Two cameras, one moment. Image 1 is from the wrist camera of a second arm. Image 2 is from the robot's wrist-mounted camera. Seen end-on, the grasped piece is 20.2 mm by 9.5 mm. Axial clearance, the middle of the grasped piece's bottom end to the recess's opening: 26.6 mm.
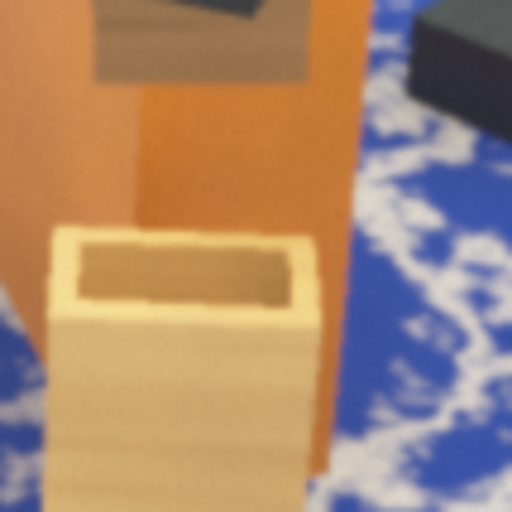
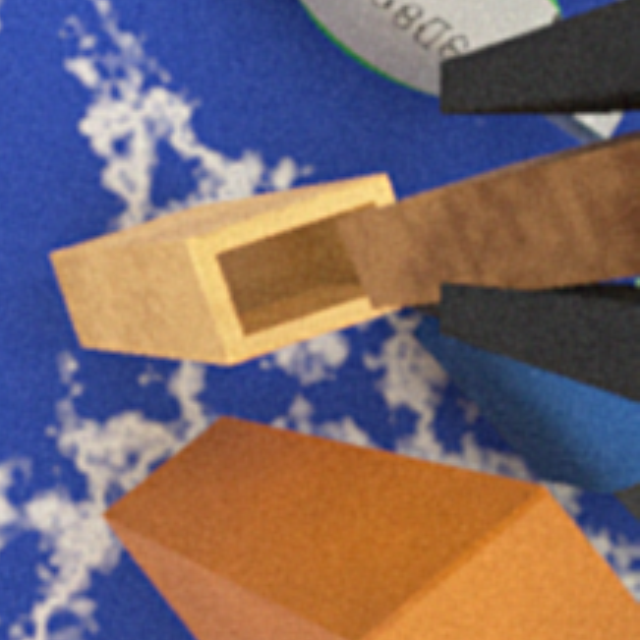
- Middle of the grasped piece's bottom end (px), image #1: (201, 57)
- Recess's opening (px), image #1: (184, 274)
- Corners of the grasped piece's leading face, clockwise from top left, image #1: (97, 29), (306, 30), (308, 86), (93, 85)
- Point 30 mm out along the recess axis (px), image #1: (199, 11)
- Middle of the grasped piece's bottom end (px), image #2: (443, 236)
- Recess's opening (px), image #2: (310, 268)
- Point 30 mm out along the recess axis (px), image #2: (479, 261)
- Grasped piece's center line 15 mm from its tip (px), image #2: (558, 211)
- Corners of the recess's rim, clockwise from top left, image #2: (214, 253), (375, 200), (405, 283), (244, 337)
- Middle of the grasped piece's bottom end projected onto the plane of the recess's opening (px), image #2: (299, 247)
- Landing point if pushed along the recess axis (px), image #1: (187, 290)
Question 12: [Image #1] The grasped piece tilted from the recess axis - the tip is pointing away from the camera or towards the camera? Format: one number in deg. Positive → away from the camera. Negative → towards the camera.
5
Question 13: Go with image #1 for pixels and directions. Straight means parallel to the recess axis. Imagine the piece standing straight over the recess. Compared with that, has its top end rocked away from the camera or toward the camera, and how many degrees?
Toward the camera, 5 degrees.
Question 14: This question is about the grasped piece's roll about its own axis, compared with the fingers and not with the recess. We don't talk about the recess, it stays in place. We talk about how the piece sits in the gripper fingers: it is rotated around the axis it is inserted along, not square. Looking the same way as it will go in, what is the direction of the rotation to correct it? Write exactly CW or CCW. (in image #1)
CW
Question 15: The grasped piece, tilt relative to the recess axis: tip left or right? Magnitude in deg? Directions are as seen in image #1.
3° right
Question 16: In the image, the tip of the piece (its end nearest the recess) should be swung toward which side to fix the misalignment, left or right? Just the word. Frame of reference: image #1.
left
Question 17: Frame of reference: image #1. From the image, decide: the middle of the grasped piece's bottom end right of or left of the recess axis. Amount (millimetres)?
0.4 mm right
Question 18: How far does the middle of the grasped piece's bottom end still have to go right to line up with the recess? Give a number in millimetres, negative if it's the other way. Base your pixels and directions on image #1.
-0.4
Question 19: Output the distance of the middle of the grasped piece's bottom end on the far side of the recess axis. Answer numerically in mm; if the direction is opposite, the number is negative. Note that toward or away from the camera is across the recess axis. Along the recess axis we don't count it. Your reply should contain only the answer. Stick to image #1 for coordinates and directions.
-2.9
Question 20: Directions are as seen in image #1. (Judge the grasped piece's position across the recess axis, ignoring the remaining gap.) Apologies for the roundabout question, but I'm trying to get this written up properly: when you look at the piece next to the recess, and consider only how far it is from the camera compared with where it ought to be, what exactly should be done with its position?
Move it farther from the camera
